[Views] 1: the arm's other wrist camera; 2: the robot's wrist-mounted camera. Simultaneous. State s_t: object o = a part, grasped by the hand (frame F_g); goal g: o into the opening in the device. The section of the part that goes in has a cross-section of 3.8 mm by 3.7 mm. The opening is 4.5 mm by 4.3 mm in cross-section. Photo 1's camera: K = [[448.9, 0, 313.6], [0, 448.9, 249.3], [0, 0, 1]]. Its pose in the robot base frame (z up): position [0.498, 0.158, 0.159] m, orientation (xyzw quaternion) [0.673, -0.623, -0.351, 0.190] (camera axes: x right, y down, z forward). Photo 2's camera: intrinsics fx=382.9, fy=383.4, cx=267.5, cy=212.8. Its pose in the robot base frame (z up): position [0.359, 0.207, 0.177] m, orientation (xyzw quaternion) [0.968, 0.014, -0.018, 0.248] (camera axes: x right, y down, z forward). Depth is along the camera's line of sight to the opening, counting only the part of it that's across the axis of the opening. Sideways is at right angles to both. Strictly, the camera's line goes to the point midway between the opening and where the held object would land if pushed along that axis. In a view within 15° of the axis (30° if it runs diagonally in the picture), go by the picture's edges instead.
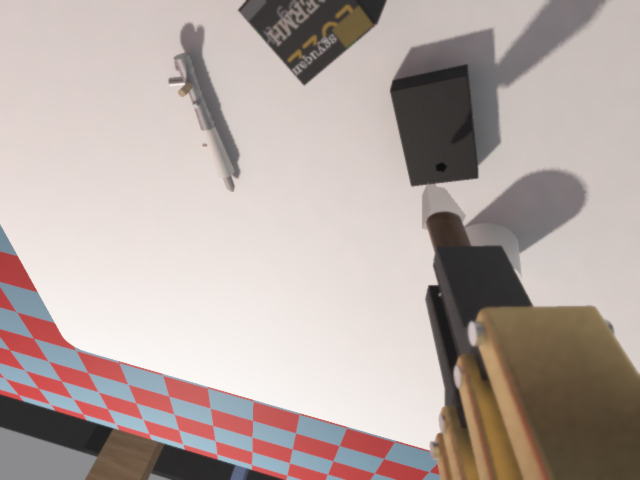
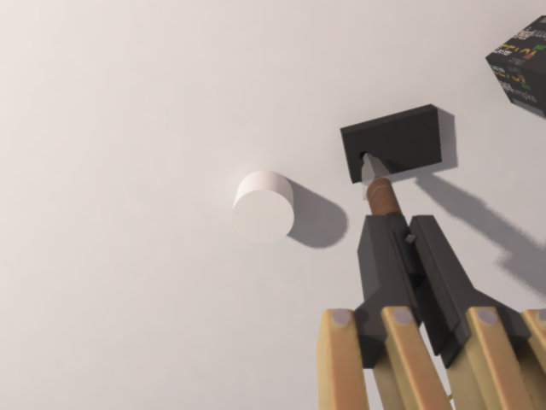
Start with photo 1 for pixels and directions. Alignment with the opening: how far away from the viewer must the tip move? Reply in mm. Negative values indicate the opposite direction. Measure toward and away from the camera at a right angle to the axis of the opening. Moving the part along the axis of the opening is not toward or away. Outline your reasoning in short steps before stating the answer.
Photo 1: tip at (429, 181), opening at (441, 167)
Photo 2: tip at (366, 154), opening at (363, 155)
Let g be the gap along the axis, d the offset away from photo 1's camera, and s the offset to the right in photo 1
s ≈ -3.6 mm
In photo 1 it looks 5.2 mm out along the axis: 0.56 g + 0.83 d + 0.01 s = 5.2
In photo 2 it looks 0.3 mm out along the axis: 0.39 g - 0.42 d + 0.82 s = 0.3
Solving: g = 8.8 mm, d = 0.4 mm
Answer: -0.4

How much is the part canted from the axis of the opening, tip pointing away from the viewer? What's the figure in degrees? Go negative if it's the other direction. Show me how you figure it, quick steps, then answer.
Tip at (429, 181)
30 mm back along its center line: (447, 234)
If it were straight, that would be at (424, 235)
The difference has a component of 1.6 px toward the viewer
At about 2.29 px/mm, that's 1.6 / 2.29 = 0.7 mm
Its tail end leans asin(0.7 / 30) = 1° that way, so its tip points away from the viewer
Answer: 1

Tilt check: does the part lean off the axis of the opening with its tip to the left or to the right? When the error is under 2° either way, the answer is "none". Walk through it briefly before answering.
Tip at (429, 181)
30 mm back along its center line: (447, 234)
If it were straight, that would be at (424, 235)
The difference has a component of 23.2 px to the right
At about 3.2 px/mm, that's 23.2 / 3.2 = 7.2 mm
Its tail end leans asin(7.2 / 30) = 14° that way, so its tip points to the left
Answer: Left
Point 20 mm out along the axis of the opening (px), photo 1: (438, 199)
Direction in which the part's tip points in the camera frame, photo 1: [0.00, -0.68, 0.74]
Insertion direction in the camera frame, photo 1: [0.24, -0.69, 0.68]
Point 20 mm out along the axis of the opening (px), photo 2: (372, 172)
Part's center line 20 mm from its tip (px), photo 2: (376, 183)
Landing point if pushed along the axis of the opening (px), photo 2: (363, 148)
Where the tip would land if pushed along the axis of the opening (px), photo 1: (431, 167)
